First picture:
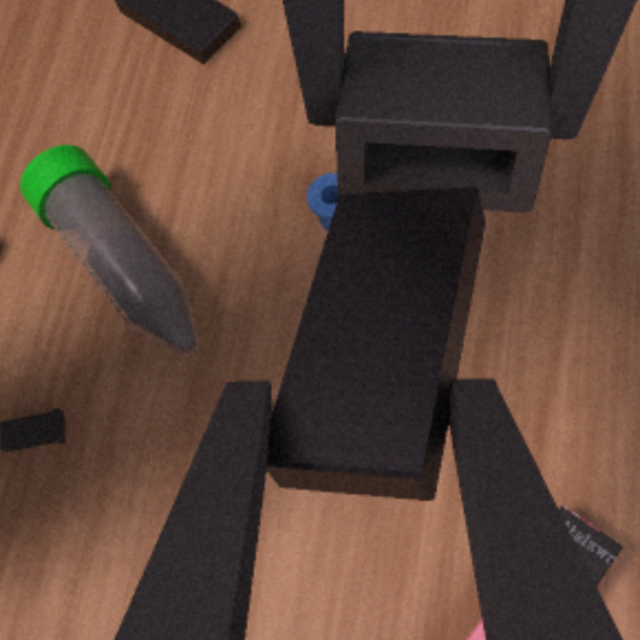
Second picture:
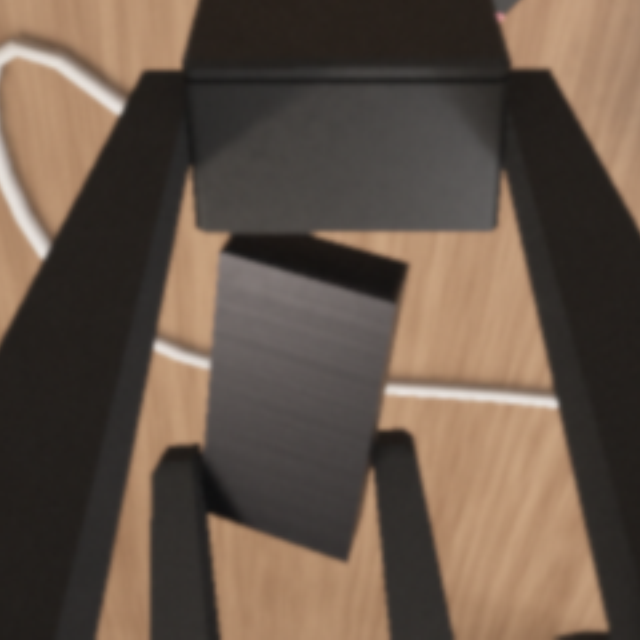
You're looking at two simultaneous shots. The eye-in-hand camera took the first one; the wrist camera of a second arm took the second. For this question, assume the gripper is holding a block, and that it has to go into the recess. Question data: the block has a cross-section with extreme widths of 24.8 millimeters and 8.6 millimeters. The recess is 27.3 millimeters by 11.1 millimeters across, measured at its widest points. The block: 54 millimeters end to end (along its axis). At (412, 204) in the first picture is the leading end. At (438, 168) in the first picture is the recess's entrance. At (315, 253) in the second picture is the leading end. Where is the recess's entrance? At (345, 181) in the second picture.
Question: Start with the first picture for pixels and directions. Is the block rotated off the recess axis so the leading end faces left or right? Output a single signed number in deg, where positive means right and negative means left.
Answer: 6.9
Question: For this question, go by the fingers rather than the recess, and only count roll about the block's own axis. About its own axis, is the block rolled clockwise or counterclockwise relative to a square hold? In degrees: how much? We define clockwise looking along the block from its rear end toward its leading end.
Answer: Counterclockwise, 16.3°
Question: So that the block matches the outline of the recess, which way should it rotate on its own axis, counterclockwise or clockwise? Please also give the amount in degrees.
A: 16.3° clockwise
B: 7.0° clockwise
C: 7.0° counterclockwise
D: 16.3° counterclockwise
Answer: A
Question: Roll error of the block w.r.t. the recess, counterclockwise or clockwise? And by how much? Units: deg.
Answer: Counterclockwise, 16.3°
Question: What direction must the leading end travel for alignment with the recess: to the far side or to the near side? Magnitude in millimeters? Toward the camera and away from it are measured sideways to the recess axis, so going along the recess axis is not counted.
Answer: Far side, 1.8 mm
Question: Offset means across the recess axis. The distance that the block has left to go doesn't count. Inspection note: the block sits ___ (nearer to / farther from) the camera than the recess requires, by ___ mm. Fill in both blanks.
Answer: Nearer to, 1.8 mm
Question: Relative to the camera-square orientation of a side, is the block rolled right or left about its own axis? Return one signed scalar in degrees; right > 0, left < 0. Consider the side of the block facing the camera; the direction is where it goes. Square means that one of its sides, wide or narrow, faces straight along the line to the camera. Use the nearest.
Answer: -22.8
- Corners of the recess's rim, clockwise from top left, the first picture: (364, 142), (517, 150), (508, 194), (364, 185)
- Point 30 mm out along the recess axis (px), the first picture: (429, 301)
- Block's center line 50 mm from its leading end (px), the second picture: (282, 499)
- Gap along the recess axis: 10.7 mm
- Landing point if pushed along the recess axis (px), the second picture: (314, 189)
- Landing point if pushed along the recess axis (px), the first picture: (416, 160)
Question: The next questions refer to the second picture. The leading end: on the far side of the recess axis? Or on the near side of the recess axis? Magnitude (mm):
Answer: Near side, 1.7 mm
